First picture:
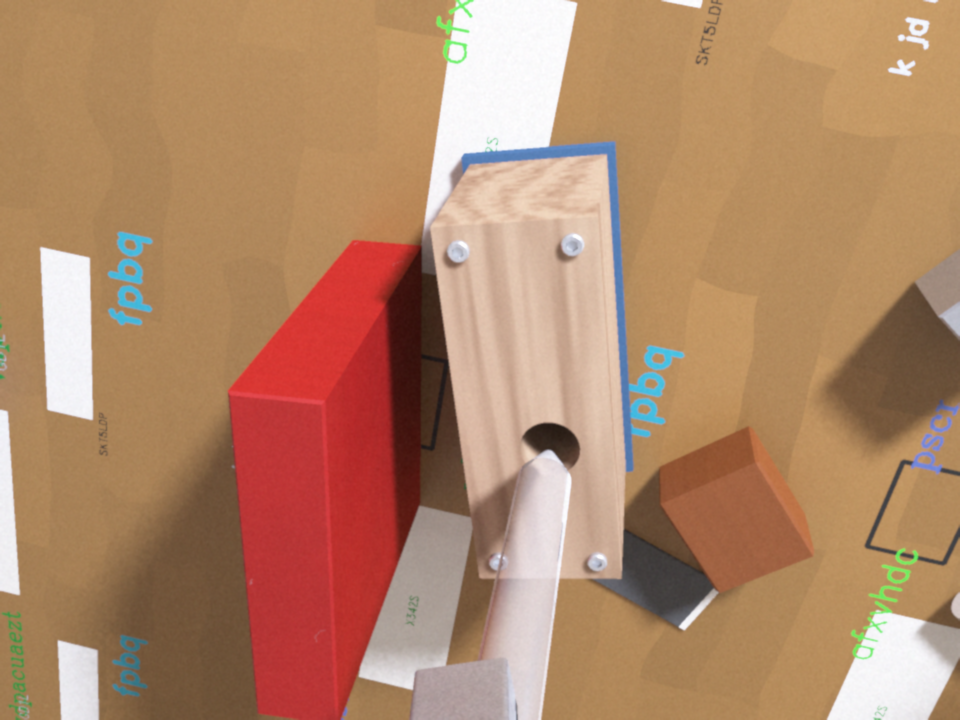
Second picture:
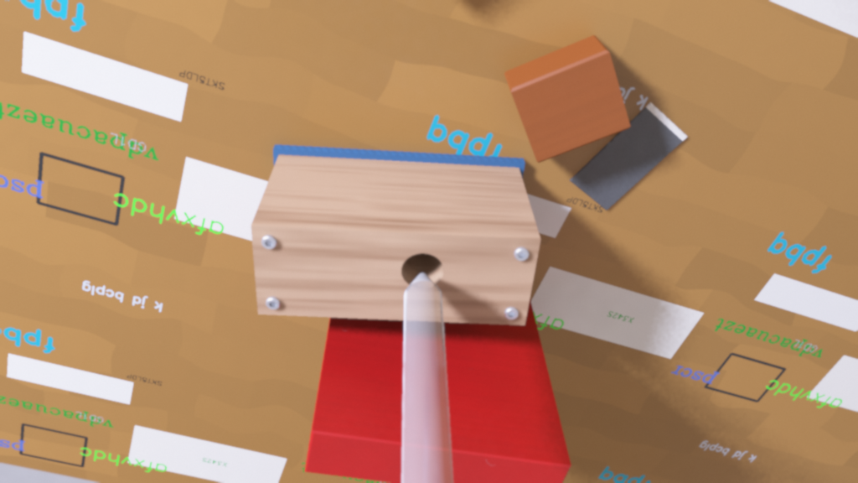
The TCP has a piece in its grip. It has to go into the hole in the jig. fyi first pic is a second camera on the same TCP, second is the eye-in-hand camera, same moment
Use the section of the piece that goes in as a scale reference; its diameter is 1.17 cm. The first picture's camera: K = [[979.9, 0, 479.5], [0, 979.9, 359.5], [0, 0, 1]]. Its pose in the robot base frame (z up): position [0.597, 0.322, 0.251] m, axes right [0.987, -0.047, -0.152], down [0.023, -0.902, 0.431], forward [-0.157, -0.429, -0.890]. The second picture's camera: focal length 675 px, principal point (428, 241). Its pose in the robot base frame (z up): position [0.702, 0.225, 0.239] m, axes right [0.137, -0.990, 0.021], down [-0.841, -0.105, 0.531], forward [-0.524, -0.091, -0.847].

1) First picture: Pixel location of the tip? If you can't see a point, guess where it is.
(548, 455)
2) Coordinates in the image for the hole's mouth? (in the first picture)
(549, 448)
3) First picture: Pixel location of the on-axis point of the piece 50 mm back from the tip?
(523, 597)
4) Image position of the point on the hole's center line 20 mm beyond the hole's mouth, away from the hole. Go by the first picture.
(541, 497)
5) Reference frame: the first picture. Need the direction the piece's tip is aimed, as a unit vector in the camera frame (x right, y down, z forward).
[0.15, -0.43, 0.89]
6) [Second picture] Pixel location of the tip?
(422, 276)
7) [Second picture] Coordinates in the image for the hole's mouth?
(422, 271)
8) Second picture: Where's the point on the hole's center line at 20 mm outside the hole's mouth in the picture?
(423, 308)
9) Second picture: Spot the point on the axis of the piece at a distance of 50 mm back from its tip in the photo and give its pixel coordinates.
(425, 386)
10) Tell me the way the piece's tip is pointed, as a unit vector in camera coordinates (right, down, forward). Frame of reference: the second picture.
[-0.02, -0.53, 0.85]
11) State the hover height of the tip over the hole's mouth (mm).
3 mm
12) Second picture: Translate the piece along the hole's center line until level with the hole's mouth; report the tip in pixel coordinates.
(422, 271)
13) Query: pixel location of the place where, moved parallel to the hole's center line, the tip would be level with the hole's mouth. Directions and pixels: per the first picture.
(549, 448)
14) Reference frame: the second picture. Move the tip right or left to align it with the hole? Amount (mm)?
0 mm
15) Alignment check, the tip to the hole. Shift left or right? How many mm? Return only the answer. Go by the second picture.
0 mm
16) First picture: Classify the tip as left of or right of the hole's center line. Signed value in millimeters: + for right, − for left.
0
